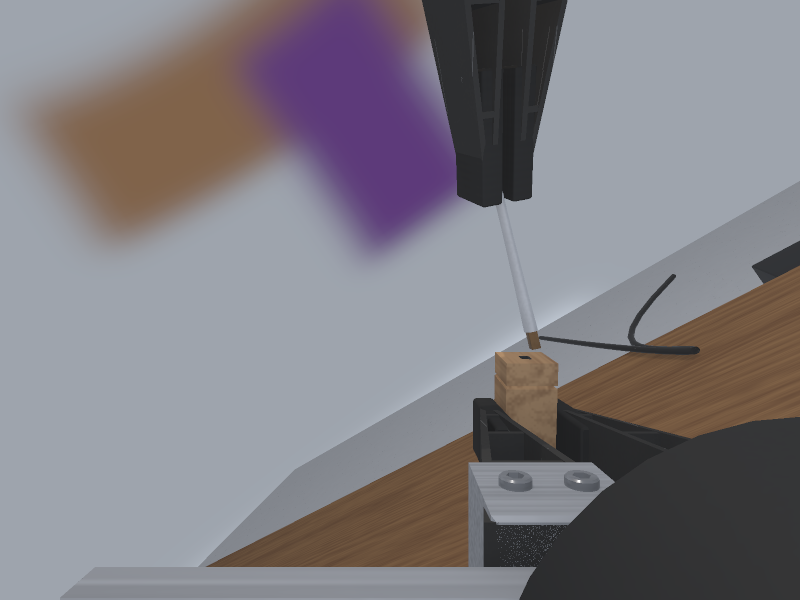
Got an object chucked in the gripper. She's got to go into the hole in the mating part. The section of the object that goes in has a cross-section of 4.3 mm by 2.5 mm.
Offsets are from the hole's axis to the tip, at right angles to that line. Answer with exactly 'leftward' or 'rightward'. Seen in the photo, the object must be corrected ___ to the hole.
leftward
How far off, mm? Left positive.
-3 mm
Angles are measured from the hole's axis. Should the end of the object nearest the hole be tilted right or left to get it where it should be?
left
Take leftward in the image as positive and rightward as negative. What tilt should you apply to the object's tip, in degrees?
14°
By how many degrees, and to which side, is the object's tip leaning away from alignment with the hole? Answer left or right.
14 degrees, right
